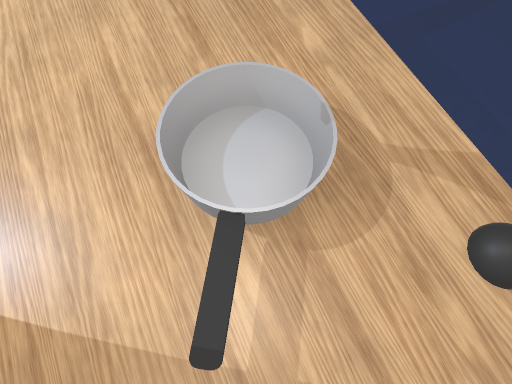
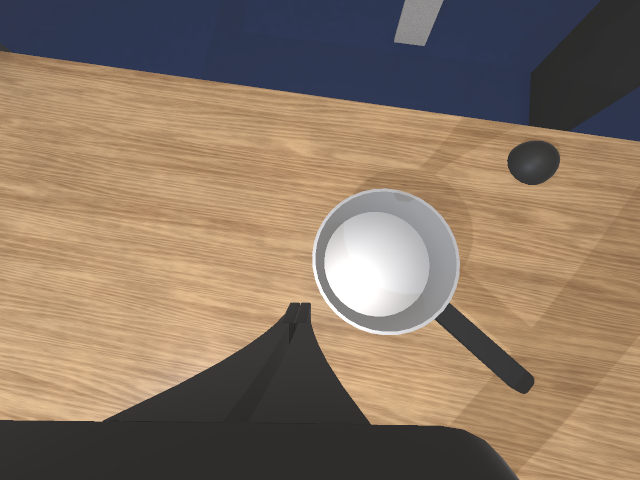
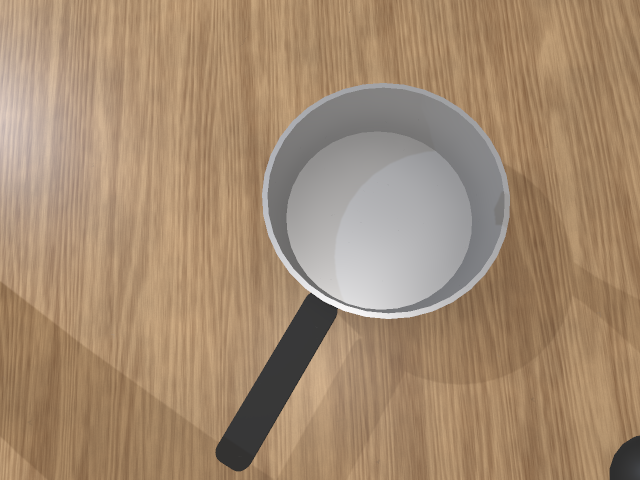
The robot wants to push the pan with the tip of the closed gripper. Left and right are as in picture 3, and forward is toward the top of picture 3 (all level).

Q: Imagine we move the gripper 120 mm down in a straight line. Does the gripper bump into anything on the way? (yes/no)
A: no
